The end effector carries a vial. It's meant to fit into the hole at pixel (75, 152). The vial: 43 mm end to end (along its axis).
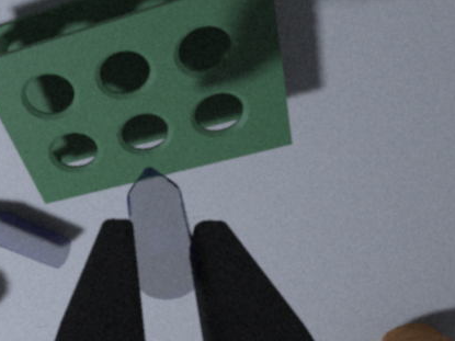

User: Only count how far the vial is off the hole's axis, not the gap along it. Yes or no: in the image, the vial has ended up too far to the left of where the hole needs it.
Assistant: No

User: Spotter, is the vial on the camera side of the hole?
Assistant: Yes

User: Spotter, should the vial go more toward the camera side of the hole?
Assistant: No

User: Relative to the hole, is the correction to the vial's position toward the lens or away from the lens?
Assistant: Away from the lens

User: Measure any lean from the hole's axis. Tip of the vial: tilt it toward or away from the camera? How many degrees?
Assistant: Toward, 10°

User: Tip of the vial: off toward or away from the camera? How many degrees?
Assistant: Away, 10°

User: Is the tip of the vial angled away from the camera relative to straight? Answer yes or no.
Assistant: yes
